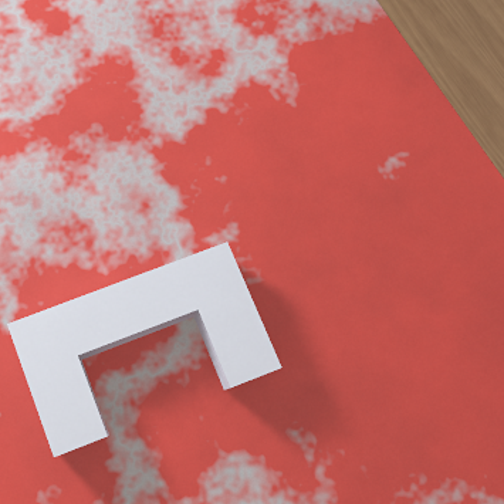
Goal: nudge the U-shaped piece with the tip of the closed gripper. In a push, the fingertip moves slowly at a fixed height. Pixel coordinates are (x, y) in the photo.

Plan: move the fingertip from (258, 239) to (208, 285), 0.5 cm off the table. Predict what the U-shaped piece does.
It slides along with almost no turn.
